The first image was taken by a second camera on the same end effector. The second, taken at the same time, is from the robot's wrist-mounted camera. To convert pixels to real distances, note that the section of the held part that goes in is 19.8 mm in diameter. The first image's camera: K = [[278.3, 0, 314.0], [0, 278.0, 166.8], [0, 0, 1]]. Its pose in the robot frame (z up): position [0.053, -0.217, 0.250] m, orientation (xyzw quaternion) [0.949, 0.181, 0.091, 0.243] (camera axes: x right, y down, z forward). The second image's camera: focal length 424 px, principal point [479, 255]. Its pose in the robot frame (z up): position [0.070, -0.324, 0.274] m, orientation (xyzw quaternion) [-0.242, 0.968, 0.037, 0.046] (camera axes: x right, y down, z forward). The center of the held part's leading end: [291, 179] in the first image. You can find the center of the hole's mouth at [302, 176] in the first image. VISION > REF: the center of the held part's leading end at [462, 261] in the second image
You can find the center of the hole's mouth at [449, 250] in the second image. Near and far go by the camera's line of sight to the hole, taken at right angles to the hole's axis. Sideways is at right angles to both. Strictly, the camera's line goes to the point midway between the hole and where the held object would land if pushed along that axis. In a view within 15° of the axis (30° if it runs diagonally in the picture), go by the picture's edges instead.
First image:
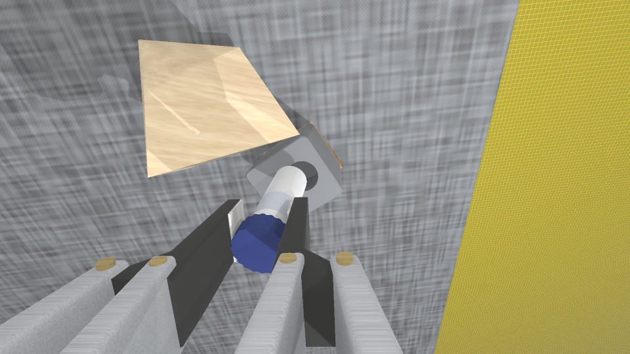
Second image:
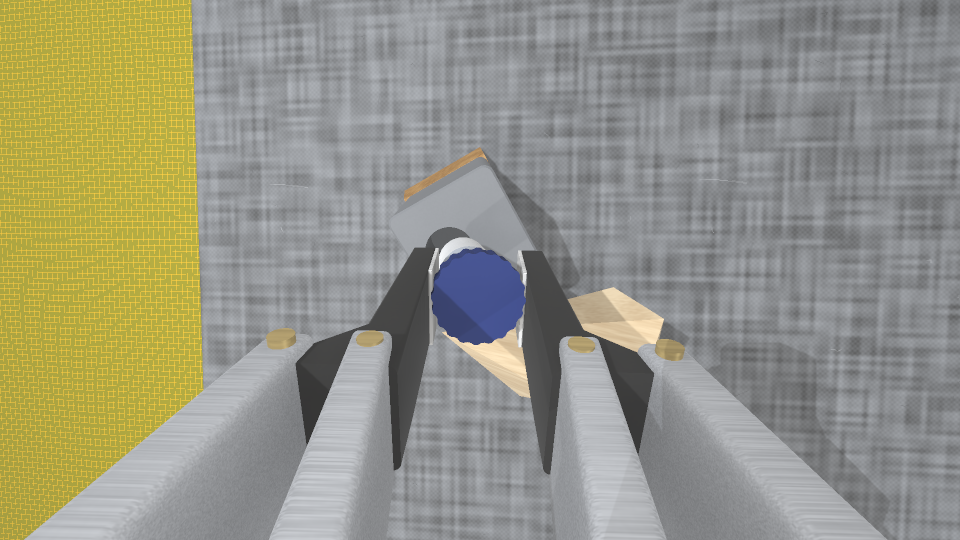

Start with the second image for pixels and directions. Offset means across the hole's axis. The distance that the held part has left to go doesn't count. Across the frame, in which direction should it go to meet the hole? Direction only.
left
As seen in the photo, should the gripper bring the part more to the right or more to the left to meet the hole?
It should bring it more to the left.
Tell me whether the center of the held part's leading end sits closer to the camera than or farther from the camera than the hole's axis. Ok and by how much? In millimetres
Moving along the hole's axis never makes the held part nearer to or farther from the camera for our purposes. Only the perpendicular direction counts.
1.0 mm farther
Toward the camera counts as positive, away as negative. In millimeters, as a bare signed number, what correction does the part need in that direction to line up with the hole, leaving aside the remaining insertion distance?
1.0
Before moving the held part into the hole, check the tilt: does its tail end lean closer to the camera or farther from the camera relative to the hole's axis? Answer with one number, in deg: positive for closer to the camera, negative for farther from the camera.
9
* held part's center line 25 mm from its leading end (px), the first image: [281, 201]
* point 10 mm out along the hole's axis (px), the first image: [300, 181]
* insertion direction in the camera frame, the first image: [0.07, -0.29, 0.95]
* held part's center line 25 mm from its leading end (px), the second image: [467, 272]
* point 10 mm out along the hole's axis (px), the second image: [448, 257]
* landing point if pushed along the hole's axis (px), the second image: [463, 254]
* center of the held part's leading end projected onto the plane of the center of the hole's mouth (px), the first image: [293, 174]
